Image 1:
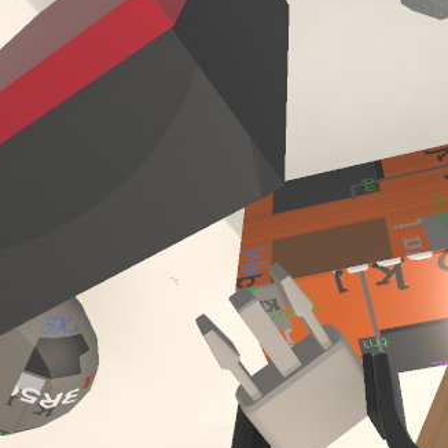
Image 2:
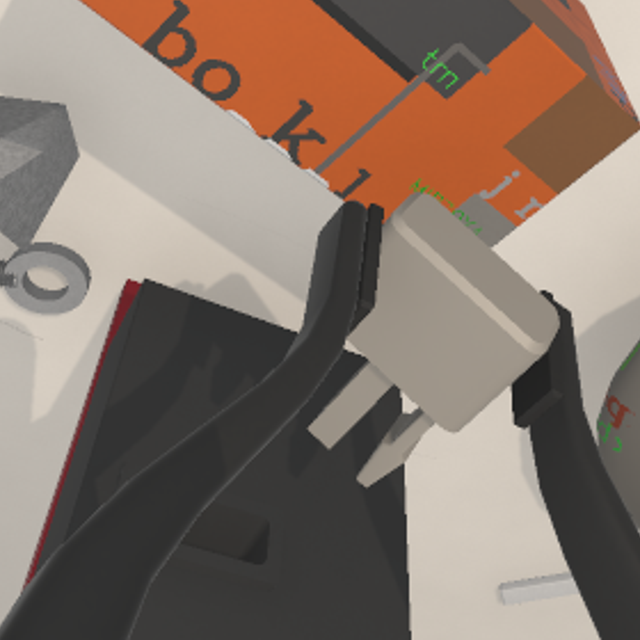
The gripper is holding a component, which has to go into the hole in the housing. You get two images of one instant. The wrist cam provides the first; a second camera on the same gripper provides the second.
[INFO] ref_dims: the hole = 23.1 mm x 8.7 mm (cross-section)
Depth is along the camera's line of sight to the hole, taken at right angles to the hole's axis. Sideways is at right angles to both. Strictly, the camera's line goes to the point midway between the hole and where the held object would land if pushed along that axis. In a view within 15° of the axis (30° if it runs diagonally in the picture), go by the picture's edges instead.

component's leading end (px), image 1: (241, 297)
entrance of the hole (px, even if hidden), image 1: (193, 179)
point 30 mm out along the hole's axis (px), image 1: (291, 296)
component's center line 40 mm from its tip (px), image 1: (330, 425)
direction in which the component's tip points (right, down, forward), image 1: [-0.45, -0.74, -0.49]
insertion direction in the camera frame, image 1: [-0.51, -0.64, -0.57]
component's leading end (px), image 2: (329, 424)
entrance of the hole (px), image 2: (200, 523)
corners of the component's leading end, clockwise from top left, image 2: (294, 364), (389, 454), (366, 488), (267, 394)
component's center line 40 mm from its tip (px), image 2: (479, 268)
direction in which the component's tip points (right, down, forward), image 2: [-0.54, 0.68, 0.49]
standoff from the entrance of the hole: 26.5 mm
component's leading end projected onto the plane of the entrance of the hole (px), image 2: (257, 529)
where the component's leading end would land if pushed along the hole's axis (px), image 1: (150, 199)

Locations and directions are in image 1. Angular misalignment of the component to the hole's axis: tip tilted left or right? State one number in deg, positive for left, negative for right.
-7

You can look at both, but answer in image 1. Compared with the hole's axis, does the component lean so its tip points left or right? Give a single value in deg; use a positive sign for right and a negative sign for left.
7

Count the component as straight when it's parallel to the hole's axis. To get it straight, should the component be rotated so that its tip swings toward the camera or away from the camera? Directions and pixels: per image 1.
Toward the camera

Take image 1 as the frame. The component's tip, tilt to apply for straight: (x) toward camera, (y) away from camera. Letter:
x

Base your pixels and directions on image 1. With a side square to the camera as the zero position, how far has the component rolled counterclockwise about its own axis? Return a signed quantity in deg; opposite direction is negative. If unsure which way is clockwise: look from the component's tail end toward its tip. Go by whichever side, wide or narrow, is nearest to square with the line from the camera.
-1

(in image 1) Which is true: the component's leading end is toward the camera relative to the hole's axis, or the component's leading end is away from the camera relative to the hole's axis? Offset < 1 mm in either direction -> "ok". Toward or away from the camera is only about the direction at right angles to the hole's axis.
away

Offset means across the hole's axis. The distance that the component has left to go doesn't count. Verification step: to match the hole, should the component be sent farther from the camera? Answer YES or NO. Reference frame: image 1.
NO

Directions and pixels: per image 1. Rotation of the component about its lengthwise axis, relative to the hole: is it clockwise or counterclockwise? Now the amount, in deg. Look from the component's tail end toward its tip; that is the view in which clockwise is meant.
clockwise, 27 deg

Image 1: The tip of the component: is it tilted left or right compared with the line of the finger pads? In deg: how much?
left, 1 deg

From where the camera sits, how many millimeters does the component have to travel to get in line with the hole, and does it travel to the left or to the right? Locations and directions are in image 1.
7.4 mm, to the right

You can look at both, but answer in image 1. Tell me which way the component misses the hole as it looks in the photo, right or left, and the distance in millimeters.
Left, 7.4 millimeters

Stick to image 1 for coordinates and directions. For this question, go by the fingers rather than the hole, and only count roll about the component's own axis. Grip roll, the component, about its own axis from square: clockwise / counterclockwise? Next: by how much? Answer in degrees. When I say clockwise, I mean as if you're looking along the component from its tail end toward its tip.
clockwise, 26 deg
